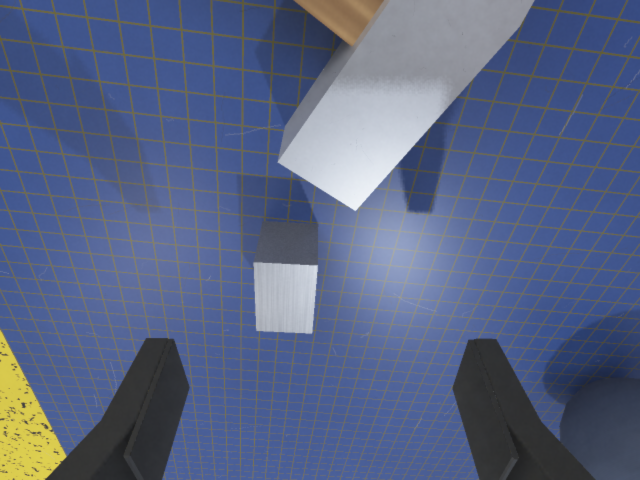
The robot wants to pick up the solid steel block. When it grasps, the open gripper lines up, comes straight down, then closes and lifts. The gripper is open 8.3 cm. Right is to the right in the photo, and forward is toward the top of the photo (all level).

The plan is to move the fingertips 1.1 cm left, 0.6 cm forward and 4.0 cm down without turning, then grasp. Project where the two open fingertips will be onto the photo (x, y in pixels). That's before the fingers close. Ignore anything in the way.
(180, 263) and (403, 263)

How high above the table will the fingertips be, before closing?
0.7 cm

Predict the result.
It's held firmly, and lifts cleanly.
